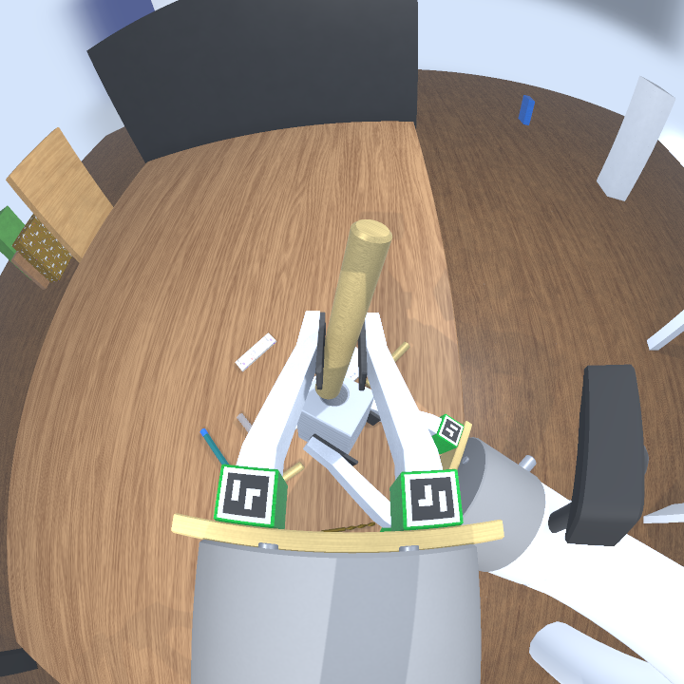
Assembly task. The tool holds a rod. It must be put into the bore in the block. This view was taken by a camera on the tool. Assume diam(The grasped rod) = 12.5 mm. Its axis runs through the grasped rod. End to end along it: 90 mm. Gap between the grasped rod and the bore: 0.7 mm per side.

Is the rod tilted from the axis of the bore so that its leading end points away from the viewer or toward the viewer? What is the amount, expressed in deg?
Toward, 1°
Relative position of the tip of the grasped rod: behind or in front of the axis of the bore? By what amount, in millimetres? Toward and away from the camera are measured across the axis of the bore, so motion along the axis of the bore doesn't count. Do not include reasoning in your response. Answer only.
In front, 0.2 mm
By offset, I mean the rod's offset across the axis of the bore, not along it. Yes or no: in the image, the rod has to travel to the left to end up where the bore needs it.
No
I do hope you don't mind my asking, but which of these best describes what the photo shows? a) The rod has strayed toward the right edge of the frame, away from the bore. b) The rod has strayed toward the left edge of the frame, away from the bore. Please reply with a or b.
b
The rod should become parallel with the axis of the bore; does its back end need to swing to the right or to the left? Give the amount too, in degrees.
Left, 6°
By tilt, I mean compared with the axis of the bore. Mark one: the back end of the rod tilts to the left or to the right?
right
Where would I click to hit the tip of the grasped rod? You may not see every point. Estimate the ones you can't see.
[327, 389]
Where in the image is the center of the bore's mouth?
[334, 393]
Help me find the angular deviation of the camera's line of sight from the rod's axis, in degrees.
31°
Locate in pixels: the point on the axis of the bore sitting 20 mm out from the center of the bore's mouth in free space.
[336, 371]
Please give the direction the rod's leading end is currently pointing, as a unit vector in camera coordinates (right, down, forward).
[-0.18, 0.62, 0.76]
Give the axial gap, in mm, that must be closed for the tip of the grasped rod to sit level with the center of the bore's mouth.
3.5 mm
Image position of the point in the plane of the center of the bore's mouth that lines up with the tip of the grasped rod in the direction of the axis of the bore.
[327, 393]
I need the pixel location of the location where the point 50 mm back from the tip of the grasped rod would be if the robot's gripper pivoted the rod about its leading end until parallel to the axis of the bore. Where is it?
[332, 320]
